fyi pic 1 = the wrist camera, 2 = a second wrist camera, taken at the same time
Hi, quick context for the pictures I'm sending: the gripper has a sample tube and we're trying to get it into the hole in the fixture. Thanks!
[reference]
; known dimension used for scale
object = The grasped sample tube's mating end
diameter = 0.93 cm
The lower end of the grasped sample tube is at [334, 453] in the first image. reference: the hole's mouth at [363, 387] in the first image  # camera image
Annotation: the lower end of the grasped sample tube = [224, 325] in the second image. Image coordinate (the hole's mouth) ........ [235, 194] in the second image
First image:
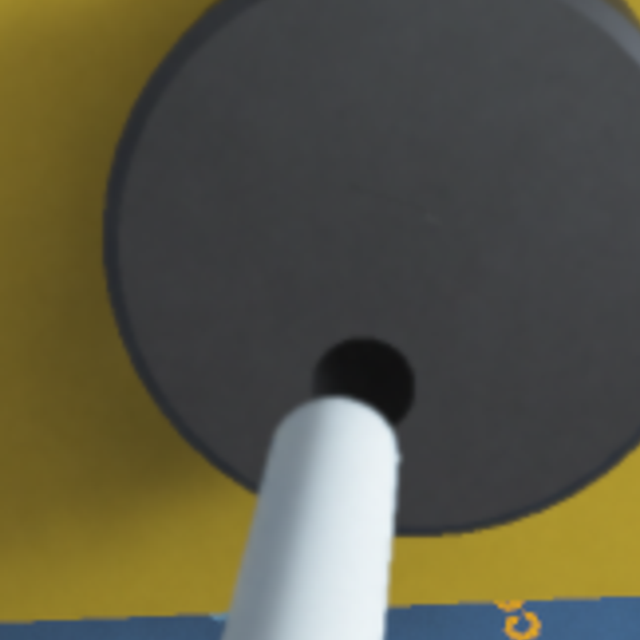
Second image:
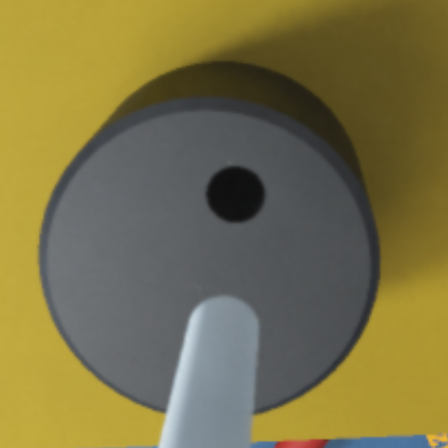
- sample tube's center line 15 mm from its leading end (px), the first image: [319, 542]
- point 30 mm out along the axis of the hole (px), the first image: [343, 525]
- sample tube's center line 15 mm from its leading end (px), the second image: [216, 377]
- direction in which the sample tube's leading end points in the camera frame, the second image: [0.00, -0.23, 0.97]
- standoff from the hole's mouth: 34.9 mm
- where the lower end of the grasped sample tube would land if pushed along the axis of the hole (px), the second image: [238, 240]
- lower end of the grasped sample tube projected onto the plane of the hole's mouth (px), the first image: [359, 305]
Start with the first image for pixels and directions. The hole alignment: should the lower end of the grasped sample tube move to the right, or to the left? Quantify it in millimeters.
1.5 mm right
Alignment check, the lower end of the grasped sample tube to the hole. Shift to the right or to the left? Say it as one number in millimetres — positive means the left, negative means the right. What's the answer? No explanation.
-1.5
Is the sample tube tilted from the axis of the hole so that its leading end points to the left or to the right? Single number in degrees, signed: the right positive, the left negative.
0
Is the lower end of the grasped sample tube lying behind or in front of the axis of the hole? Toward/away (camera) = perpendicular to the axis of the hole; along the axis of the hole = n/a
in front
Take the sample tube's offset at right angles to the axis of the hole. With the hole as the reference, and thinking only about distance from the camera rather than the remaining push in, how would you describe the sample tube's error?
Closer to the camera than the target
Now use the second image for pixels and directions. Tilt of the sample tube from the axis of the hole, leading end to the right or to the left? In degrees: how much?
0°
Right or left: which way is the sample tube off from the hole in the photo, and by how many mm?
Right, 1.7 mm
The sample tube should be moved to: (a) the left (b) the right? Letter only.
a
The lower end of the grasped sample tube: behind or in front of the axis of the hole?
behind
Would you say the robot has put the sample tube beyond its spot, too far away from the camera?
Yes
